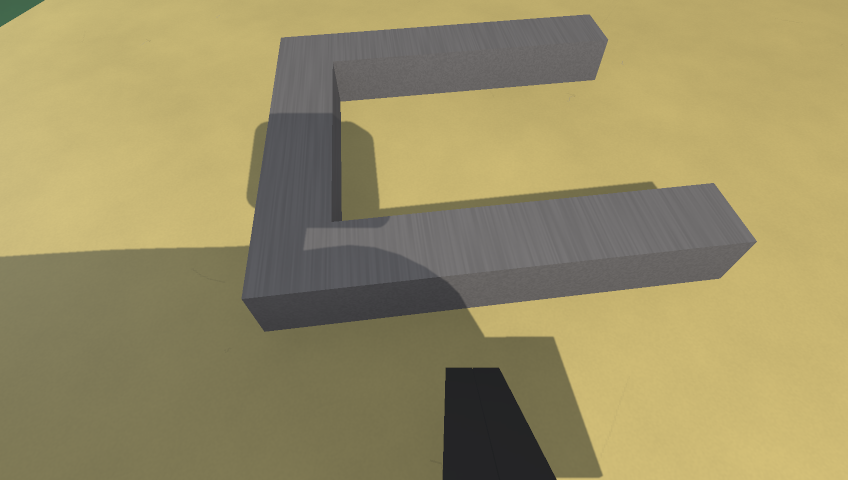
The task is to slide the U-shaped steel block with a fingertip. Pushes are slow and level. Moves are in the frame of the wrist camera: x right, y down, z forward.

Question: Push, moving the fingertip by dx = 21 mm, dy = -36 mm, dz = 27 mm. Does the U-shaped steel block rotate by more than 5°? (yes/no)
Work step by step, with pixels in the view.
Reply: The push goes from (471, 388) to (531, 242).
In the view, it goes mostly up.
The center of mass is at (426, 140). Projected to the push's height, it's at (426, 146).
The push's line passes right of the center of mass.
Pushing up, right of the center of mass, turns it counterclockwise.
Answer: yes
